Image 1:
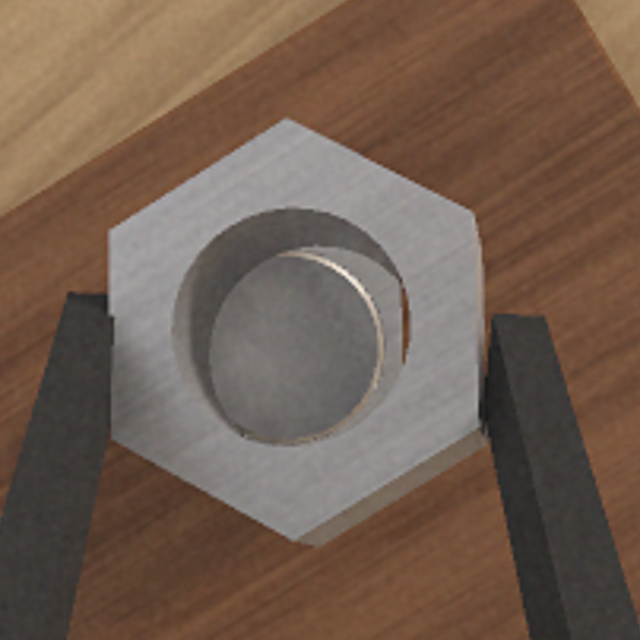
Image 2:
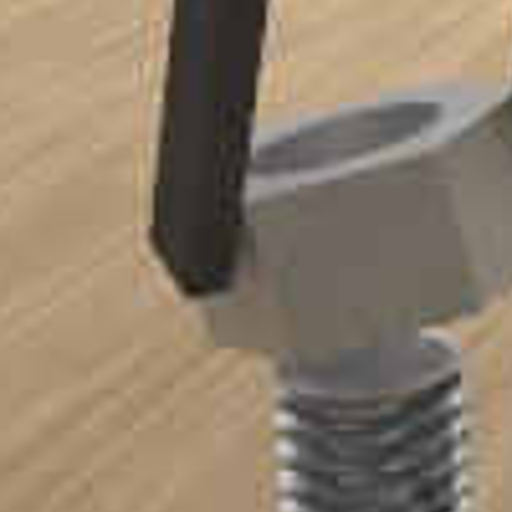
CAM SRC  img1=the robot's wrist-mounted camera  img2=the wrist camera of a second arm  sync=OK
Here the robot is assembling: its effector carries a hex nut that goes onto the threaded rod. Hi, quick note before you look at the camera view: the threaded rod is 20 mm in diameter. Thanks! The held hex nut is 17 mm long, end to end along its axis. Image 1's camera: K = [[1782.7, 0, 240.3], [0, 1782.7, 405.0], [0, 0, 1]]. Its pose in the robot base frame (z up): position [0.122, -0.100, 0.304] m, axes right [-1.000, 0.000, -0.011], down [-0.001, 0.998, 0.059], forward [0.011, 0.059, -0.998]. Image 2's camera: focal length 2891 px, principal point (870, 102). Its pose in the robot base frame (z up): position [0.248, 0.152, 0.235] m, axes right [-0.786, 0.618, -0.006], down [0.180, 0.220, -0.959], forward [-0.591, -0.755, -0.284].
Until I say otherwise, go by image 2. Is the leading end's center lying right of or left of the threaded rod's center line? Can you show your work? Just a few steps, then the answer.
Leading end at (389, 294), threaded rod at (367, 352)
Gap along the axis ≈ 5.8 mm
Pushed straight on, it lands at (392, 347)
Its miss has a component of 25.8 px right
Scale that way ≈ 9.96 px/mm
Offset = 25.8 / 9.96 = 2.6 mm
Answer: right
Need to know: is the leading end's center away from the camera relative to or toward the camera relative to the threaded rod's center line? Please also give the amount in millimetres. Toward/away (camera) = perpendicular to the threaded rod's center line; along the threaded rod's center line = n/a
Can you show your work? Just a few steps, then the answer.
Leading end at (389, 294), threaded rod at (367, 352)
Gap along the axis ≈ 5.8 mm
Pushed straight on, it lands at (392, 347)
Its miss has a component of 3.2 px away from the camera
Scale that way ≈ 3.53 px/mm
Offset = 3.2 / 3.53 = 0.9 mm
Answer: away, 0.9 mm
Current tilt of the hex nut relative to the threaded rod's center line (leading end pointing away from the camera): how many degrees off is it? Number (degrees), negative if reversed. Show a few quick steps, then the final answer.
If it were straight, the hex nut would be seen about 70° from end-on
It's seen about 74° from end-on
Its rear end leans 74 - 70 = 4° away from the camera, so its leading end points toward the camera
Answer: -4
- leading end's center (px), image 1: (316, 353)
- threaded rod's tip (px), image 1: (287, 347)
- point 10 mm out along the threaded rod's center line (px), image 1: (288, 350)
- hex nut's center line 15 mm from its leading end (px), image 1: (293, 330)
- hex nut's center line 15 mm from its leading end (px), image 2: (347, 156)
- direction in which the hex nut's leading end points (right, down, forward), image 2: [0.24, 0.94, 0.25]
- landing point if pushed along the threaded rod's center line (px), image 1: (314, 351)
